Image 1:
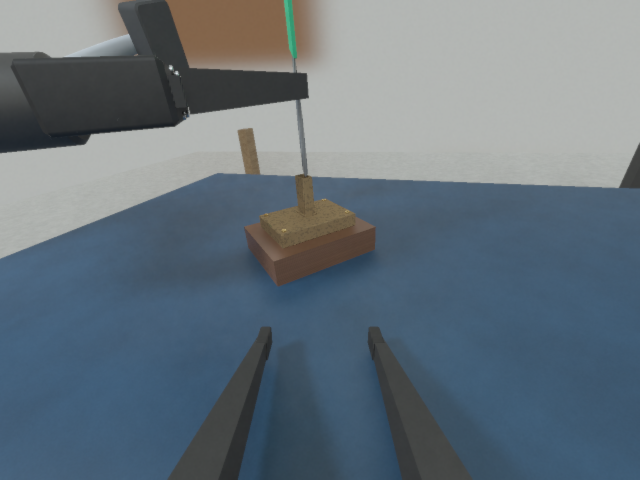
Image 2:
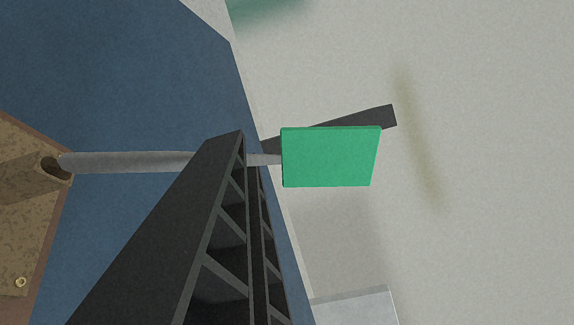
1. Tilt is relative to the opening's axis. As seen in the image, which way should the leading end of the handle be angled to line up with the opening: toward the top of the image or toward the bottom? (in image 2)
bottom
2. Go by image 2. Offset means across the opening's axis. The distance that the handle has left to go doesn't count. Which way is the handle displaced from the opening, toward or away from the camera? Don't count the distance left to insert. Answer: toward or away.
away
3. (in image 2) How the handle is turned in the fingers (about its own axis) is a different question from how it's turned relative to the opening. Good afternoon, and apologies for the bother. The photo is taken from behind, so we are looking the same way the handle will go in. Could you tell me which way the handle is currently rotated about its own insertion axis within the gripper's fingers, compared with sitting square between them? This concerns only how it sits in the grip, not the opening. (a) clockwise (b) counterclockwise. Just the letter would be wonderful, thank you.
a
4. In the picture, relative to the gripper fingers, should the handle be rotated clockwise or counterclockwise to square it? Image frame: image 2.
It should be rotated counterclockwise.
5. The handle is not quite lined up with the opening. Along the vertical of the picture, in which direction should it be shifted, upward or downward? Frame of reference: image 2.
Downward
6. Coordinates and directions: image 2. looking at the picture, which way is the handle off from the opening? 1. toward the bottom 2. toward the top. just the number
2
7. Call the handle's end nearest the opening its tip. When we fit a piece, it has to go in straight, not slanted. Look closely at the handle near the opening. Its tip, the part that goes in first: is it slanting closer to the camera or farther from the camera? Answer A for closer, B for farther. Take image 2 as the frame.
A
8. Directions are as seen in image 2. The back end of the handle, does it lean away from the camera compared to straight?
Yes
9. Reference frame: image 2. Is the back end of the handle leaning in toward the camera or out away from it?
away
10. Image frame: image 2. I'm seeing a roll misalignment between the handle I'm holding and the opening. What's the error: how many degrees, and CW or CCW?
21° CW
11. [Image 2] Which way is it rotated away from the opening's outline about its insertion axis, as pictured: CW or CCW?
CW
